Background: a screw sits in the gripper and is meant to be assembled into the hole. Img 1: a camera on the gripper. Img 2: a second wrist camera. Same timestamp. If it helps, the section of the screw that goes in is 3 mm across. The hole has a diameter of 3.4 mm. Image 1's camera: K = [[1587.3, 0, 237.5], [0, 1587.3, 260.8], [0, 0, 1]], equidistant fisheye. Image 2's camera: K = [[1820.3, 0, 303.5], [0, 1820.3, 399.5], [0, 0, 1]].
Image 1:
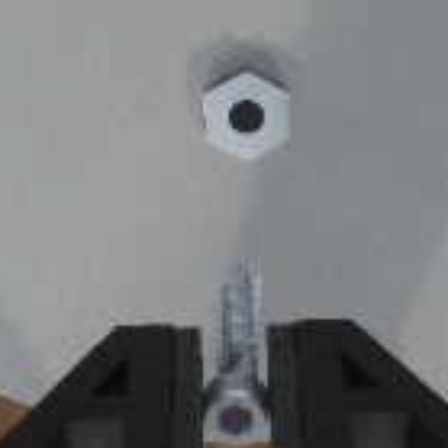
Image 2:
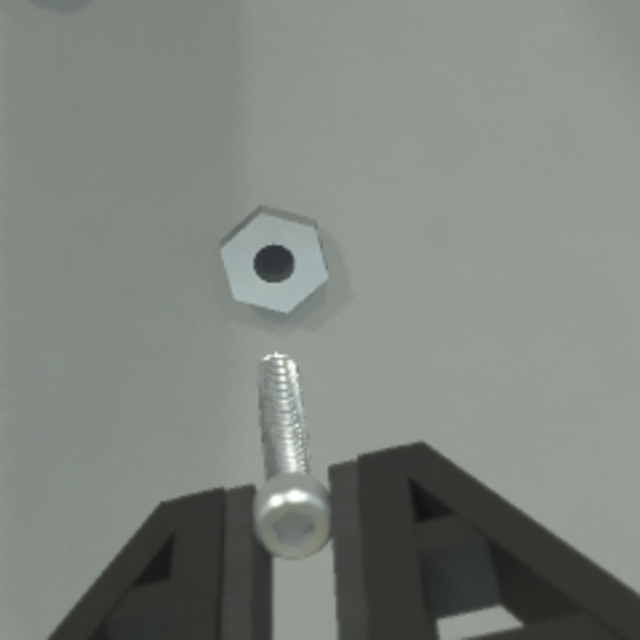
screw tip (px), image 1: [242, 279]
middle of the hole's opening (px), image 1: [246, 117]
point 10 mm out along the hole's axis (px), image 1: [249, 161]
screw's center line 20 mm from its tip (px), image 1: [235, 418]
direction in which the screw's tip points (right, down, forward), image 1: [0.03, -0.47, 0.88]
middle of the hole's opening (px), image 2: [274, 263]
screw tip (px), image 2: [277, 371]
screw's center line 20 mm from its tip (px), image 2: [294, 526]
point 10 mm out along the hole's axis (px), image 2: [274, 317]
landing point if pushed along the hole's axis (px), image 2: [275, 226]
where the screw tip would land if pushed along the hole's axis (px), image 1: [236, 148]

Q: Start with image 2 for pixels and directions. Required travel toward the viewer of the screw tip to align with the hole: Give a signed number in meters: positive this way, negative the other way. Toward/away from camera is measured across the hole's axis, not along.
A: -0.003

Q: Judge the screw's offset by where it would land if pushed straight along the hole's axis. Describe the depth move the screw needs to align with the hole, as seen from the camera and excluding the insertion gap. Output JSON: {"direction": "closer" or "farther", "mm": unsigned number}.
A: {"direction": "farther", "mm": 3}

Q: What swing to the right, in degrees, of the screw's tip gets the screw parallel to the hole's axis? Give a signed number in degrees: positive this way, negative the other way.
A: 3

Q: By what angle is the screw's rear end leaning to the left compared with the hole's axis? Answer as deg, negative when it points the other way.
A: -3
